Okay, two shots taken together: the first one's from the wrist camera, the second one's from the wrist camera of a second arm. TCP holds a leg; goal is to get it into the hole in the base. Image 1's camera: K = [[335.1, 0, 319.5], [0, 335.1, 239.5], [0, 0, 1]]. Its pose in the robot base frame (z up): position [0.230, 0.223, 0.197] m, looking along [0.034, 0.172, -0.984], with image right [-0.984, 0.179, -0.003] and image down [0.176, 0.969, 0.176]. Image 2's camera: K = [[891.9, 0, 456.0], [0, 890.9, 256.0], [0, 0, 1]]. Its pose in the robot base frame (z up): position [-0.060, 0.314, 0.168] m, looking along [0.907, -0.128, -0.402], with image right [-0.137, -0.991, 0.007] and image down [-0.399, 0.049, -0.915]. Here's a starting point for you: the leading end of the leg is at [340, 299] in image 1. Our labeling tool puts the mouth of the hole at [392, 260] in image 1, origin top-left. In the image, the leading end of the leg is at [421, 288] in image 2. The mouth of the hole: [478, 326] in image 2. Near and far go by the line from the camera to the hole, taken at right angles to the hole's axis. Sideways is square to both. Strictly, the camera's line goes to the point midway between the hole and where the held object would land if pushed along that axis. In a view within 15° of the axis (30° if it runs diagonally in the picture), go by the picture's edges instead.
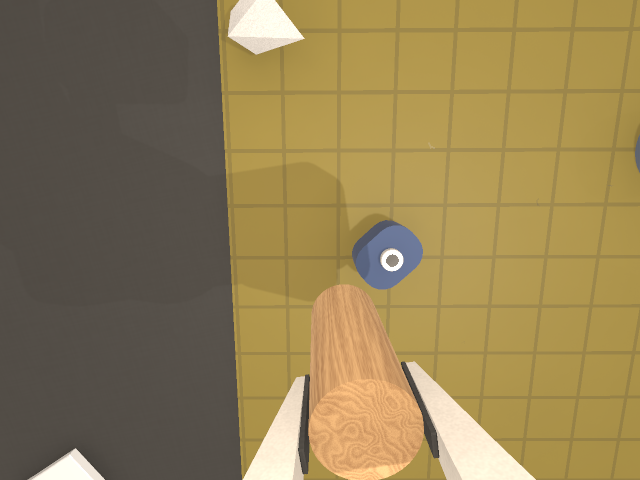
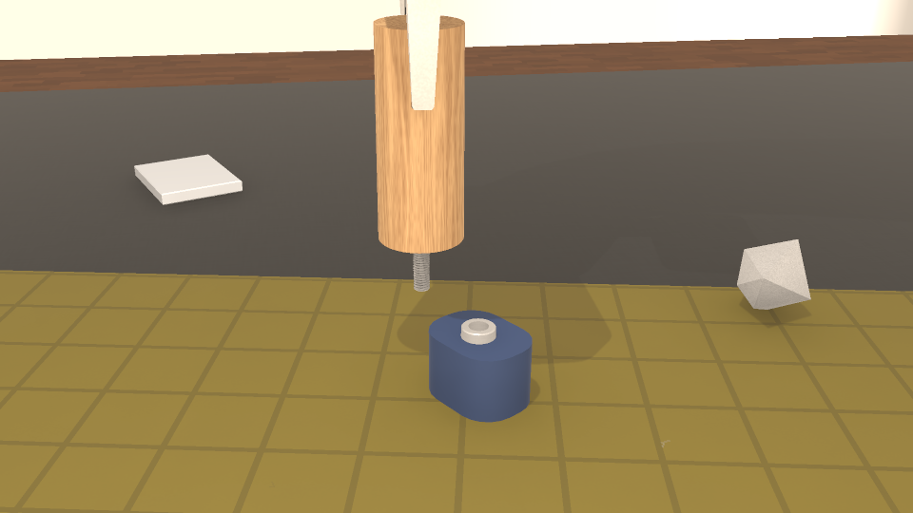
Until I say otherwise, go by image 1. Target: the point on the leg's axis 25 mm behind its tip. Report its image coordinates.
[344, 319]
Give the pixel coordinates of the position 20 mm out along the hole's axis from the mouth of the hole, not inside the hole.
[401, 270]
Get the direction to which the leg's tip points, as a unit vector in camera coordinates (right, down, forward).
[-0.01, -0.17, 0.98]
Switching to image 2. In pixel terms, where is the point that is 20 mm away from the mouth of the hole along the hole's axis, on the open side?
[479, 271]
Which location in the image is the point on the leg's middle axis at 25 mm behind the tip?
[421, 224]
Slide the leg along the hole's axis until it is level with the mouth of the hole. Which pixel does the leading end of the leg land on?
[421, 289]
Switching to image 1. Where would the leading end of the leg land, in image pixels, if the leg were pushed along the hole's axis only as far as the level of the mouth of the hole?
[340, 299]
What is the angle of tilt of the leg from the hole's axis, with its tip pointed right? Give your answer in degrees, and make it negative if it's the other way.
-1
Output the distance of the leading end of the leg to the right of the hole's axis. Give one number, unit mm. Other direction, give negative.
-33.2
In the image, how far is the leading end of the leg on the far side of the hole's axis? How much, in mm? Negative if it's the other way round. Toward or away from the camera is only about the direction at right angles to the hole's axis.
+8.1
